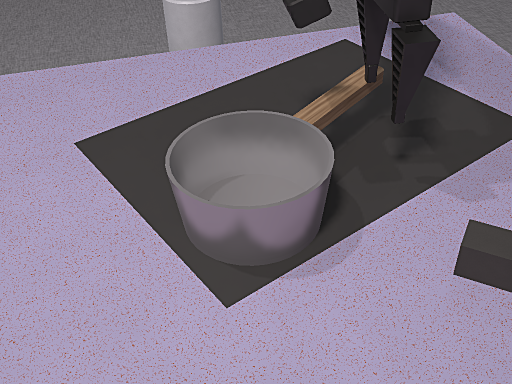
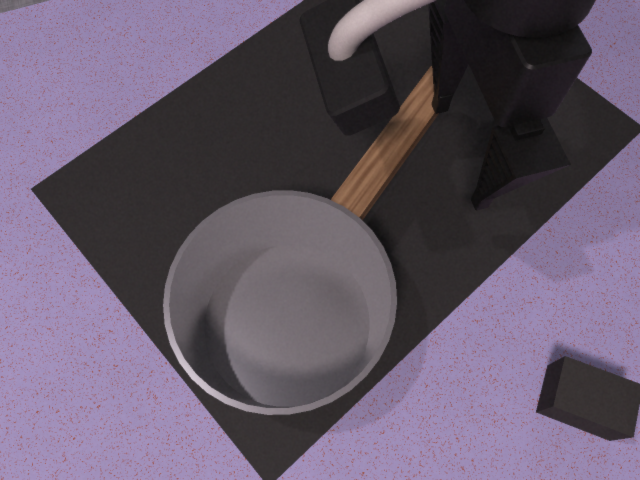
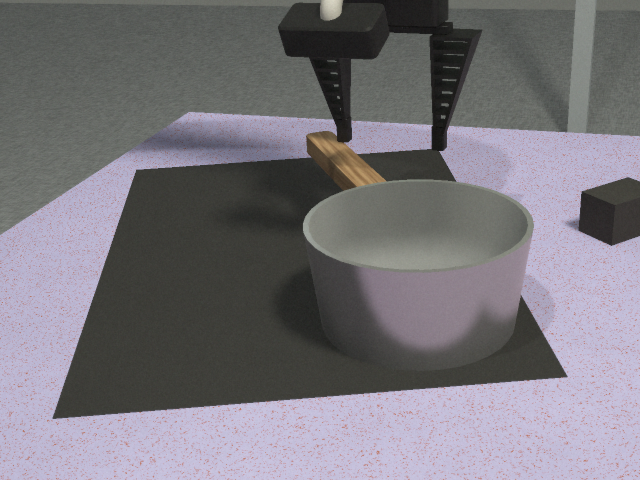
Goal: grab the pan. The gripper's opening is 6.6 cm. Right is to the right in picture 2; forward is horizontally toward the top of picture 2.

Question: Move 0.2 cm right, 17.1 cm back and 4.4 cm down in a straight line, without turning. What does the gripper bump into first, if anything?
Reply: The pan
